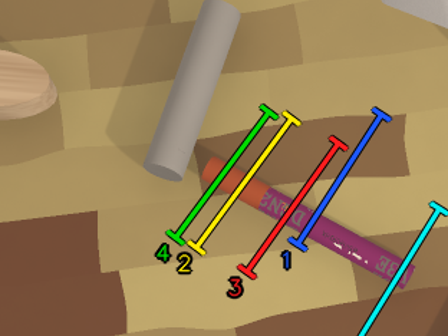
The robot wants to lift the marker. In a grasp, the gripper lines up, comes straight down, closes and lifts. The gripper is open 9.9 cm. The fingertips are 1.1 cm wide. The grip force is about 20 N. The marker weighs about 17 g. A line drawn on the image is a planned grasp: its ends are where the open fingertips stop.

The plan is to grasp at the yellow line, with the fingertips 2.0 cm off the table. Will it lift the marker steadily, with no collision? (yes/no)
no
